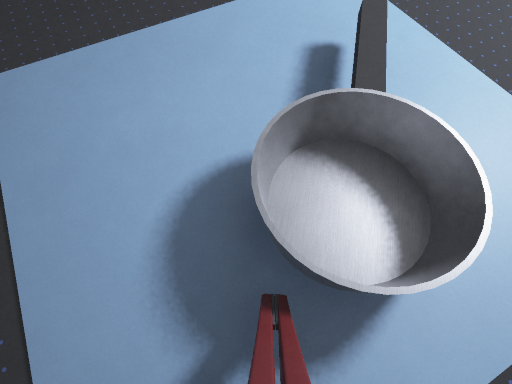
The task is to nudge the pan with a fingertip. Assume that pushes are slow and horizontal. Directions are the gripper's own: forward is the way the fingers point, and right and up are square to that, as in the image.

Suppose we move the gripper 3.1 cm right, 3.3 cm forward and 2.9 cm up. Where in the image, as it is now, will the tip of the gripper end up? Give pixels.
[321, 227]

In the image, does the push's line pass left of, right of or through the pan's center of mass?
Through it

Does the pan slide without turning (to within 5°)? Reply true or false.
true
